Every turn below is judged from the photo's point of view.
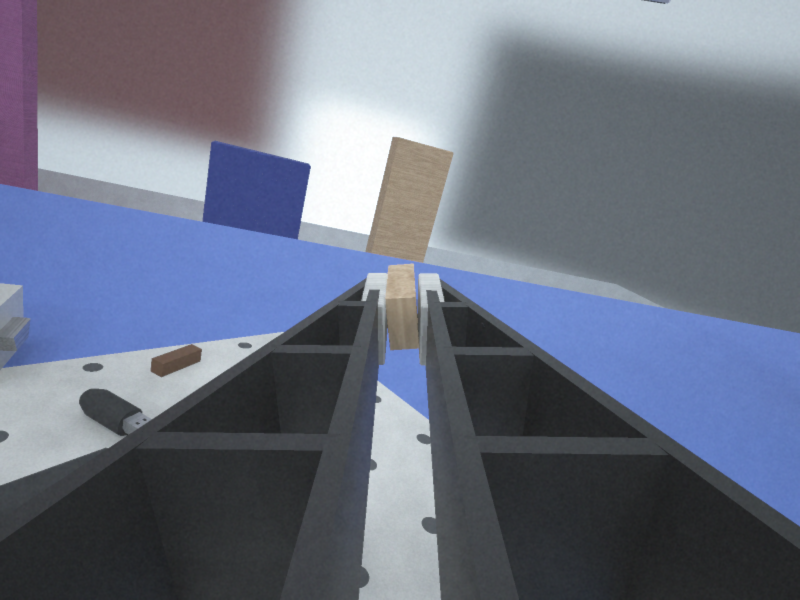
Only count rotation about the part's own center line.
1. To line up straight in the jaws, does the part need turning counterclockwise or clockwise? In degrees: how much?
5° clockwise

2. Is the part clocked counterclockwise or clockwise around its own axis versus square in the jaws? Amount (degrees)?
5° counterclockwise
